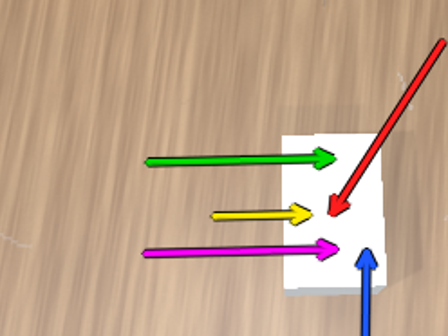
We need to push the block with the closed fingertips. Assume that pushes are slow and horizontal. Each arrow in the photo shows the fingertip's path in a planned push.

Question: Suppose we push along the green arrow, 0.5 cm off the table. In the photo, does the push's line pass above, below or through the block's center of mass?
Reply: Above it

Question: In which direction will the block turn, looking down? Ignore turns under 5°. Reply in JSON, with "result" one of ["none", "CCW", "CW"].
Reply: {"result": "CW"}
